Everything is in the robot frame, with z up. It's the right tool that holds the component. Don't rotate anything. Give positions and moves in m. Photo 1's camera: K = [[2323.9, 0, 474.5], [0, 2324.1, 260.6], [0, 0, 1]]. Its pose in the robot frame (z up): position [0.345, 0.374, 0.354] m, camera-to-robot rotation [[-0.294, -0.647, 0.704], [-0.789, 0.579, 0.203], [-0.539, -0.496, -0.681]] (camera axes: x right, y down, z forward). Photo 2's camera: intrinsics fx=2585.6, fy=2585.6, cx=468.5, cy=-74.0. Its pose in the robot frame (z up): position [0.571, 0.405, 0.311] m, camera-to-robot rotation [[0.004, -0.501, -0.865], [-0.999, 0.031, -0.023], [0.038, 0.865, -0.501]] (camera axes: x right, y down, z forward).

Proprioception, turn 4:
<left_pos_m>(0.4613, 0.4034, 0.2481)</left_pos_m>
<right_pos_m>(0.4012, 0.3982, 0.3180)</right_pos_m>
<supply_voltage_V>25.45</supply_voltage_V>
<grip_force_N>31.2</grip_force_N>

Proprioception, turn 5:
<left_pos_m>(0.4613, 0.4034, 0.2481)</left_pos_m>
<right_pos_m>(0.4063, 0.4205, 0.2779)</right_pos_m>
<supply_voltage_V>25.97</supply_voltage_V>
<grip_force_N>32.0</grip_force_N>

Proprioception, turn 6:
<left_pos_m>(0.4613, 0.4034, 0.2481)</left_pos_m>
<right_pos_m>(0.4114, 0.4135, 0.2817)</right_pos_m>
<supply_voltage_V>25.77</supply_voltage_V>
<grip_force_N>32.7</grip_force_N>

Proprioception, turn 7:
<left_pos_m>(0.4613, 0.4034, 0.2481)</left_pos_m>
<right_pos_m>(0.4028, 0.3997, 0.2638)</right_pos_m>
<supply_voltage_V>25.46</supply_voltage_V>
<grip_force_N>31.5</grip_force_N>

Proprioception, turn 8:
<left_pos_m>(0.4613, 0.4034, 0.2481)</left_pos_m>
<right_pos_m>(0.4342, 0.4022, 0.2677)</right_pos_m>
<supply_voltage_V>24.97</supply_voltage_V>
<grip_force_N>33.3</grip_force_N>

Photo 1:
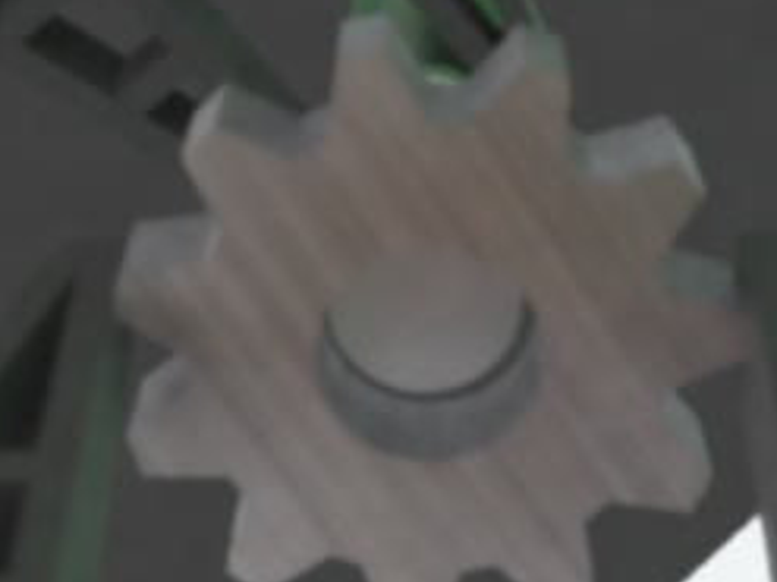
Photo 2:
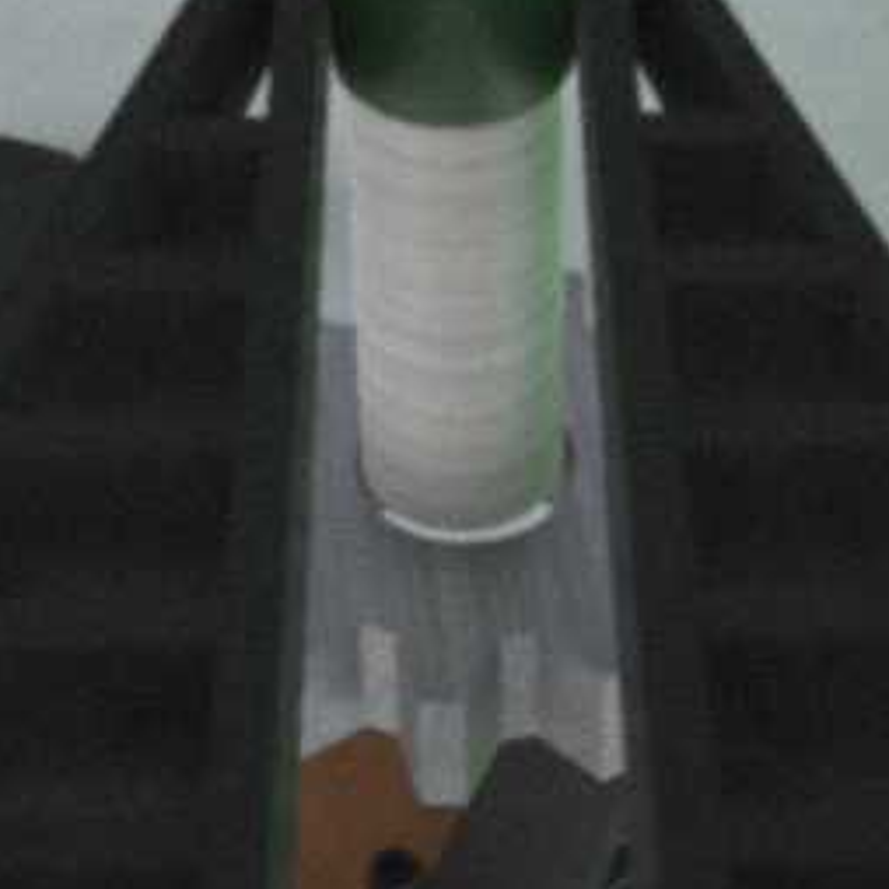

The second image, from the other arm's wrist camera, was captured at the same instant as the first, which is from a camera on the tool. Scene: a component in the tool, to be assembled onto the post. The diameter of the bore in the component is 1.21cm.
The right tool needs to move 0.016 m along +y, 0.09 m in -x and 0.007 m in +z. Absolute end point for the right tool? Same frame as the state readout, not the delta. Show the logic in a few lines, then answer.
Now at (0.4342, 0.4022, 0.2677)
Move by (-0.0900, 0.0160, 0.0070)
x: 0.4342 - 0.0900 = 0.3442
y: 0.4022 + 0.0160 = 0.4182
z: 0.2677 + 0.0070 = 0.2747
=> (0.3442, 0.4182, 0.2747)
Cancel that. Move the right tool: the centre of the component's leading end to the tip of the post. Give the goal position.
(0.4344, 0.4024, 0.2677)
